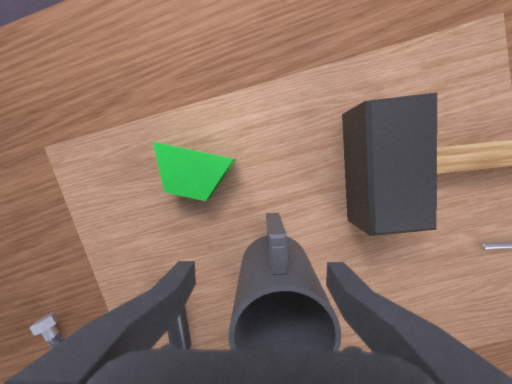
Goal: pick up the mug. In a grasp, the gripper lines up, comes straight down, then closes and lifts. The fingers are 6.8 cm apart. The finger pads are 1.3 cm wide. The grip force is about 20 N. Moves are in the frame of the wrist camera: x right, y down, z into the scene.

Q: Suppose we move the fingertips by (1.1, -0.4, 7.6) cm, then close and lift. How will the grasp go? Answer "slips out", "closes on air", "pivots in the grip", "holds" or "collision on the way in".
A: holds
